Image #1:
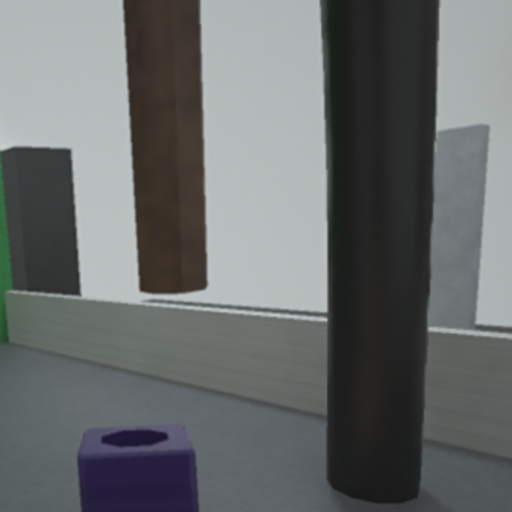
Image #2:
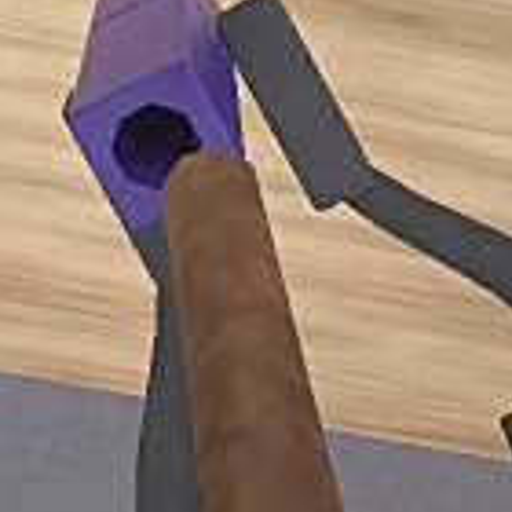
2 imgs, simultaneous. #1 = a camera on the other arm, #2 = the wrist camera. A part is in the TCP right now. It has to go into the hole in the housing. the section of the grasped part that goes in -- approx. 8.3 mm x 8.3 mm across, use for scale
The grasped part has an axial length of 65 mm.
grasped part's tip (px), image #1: [173, 288]
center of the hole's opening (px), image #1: [134, 437]
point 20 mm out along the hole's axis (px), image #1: [123, 283]
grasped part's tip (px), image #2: [211, 192]
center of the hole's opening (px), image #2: [156, 147]
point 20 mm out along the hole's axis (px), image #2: [151, 235]
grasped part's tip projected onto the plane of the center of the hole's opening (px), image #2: [208, 114]
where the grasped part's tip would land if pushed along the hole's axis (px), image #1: [183, 434]
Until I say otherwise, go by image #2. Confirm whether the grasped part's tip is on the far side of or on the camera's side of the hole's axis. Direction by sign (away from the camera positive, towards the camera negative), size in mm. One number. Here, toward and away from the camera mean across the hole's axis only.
-4
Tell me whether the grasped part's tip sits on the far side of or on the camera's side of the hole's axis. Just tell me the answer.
camera's side
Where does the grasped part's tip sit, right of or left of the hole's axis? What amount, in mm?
5 mm right
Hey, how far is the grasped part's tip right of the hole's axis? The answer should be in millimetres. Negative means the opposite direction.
5
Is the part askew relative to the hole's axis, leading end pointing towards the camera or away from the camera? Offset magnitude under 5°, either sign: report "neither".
towards
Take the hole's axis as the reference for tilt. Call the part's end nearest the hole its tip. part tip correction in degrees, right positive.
5
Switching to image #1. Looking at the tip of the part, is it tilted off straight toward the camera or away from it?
Away
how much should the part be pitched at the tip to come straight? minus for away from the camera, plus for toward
+10°
